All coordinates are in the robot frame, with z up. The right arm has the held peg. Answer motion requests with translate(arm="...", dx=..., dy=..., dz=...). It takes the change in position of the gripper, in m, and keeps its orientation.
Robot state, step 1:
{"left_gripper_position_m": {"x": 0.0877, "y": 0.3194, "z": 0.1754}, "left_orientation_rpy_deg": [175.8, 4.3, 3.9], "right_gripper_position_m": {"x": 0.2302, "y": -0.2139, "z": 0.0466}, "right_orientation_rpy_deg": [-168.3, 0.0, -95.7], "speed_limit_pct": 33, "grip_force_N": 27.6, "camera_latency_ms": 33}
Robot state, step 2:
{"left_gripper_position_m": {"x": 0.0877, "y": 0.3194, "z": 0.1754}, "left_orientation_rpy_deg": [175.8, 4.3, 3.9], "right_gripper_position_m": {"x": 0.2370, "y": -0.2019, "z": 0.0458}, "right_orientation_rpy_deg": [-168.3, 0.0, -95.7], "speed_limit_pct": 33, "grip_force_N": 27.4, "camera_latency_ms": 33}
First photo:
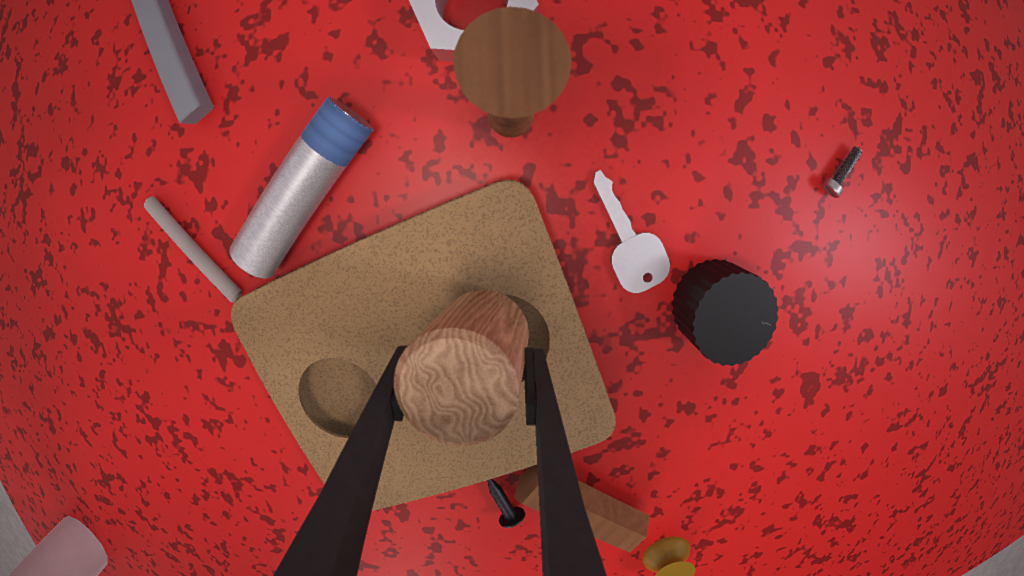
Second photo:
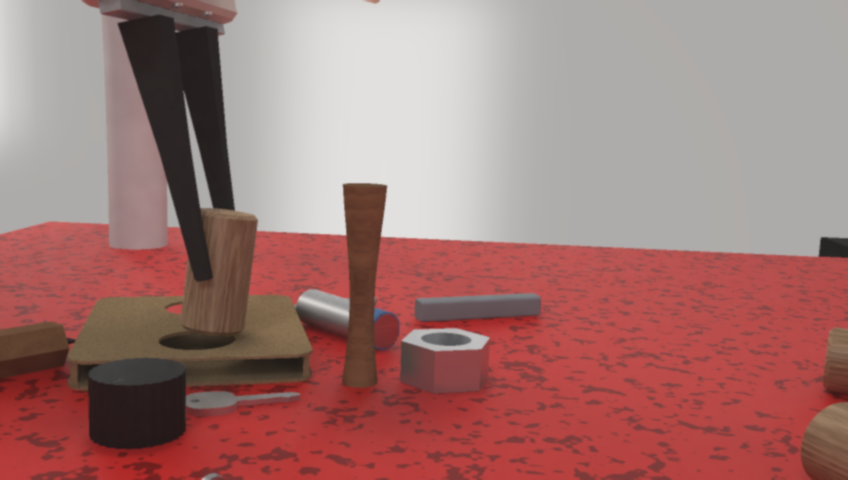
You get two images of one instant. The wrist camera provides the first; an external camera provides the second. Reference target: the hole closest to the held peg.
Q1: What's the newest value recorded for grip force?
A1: 27.4 N
